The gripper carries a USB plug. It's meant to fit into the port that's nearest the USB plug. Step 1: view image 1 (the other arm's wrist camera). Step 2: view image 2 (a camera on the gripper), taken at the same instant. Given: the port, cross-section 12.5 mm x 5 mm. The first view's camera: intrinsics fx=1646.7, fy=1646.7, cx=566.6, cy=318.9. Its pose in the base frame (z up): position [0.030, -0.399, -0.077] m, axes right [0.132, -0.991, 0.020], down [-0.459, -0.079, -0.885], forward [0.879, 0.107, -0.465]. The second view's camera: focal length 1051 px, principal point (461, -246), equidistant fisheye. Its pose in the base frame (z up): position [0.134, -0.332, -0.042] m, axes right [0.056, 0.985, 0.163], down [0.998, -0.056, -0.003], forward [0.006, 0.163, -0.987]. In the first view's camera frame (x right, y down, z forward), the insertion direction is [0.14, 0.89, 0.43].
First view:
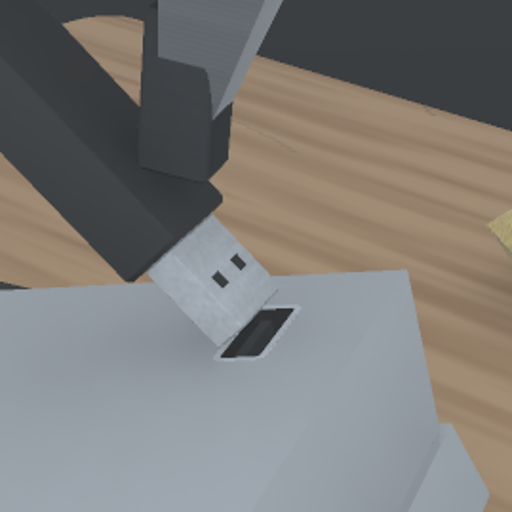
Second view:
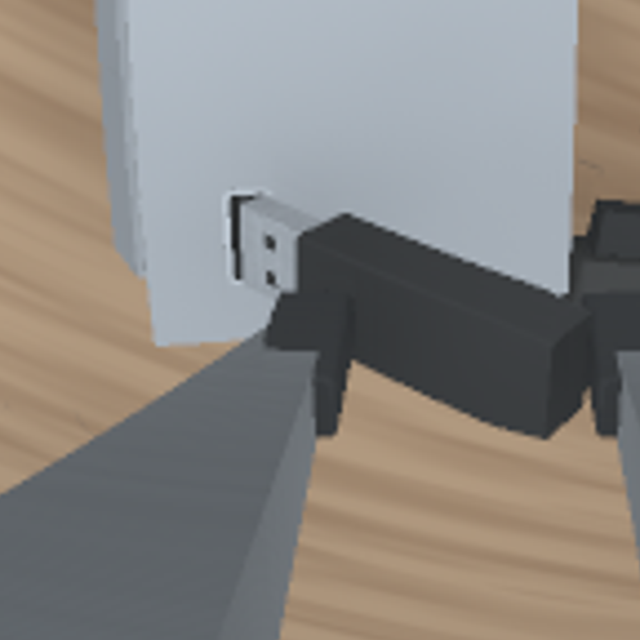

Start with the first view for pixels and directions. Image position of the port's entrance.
(258, 332)

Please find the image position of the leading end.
(251, 317)

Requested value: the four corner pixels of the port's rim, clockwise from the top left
(257, 309), (295, 307), (259, 356), (218, 358)

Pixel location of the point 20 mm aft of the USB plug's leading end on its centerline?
(129, 190)

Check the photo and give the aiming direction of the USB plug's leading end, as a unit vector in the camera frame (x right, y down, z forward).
[0.66, 0.73, 0.18]

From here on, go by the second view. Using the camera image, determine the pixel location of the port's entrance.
(250, 237)

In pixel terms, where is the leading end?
(252, 239)

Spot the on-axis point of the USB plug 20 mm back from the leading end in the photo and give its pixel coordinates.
(370, 295)

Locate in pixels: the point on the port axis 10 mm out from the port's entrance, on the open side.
(262, 271)

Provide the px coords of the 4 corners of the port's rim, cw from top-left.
(228, 196), (267, 193), (271, 277), (234, 280)

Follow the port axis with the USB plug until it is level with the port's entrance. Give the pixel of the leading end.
(249, 231)

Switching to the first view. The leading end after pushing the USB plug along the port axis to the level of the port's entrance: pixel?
(255, 336)

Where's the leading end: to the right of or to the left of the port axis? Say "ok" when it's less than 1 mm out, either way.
ok

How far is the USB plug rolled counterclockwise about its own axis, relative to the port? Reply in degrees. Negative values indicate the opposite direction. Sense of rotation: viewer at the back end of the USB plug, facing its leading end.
0

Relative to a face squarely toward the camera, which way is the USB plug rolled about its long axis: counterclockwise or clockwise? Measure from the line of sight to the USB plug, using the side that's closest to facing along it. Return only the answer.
Clockwise

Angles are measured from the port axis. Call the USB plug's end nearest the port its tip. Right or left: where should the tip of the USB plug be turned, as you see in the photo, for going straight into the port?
left

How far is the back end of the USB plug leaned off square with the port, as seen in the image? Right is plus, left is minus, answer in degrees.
-29°

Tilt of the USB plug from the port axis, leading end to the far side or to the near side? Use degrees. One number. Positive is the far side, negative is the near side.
-20

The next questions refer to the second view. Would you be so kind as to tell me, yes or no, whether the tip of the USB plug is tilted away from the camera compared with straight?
No

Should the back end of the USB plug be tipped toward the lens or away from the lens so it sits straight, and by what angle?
Toward the lens, 12°
